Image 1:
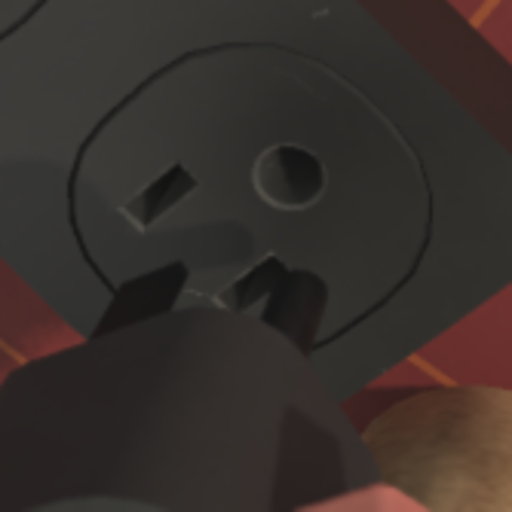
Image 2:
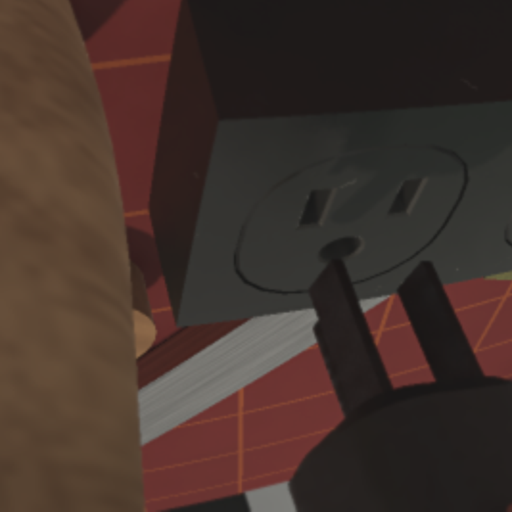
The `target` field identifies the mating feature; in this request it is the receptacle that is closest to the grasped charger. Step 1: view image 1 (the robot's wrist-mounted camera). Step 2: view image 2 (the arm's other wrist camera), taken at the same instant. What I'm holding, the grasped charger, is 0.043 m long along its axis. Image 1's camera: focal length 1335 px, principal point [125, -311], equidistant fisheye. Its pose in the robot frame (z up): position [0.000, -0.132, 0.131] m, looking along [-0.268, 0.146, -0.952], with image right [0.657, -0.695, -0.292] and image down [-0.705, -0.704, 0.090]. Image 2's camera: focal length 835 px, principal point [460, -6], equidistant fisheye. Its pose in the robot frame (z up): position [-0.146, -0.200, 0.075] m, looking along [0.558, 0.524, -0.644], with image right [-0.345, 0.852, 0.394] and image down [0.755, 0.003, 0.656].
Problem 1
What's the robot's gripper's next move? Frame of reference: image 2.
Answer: Tilt the grasped charger's tail end 2.5° farther from the camera, pivoting on its tip. Turn it 13.9° counterclockwise, as seen from its tail end. Move the grasped charger 3.5 mm right and 3.1 mm farther from the camera. Then guide it straight in.
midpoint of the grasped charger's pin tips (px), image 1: [243, 311]
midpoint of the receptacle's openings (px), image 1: [244, 213]
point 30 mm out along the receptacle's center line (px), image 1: [156, 391]
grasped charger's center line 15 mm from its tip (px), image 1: [199, 414]
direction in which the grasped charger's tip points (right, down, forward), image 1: [0.30, -0.13, 0.95]
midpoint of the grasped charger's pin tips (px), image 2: [350, 296]
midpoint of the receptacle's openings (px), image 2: [352, 226]
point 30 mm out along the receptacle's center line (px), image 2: [439, 431]
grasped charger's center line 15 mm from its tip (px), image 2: [392, 403]
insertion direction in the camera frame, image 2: [-0.39, -0.66, 0.64]
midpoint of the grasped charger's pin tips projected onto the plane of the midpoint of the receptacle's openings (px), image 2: [322, 224]
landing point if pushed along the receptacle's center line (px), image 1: [268, 253]
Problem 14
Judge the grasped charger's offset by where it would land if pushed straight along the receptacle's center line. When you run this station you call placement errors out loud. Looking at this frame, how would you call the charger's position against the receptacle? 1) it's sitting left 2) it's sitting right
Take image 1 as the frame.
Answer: 2
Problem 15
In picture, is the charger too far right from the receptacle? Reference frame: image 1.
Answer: Yes
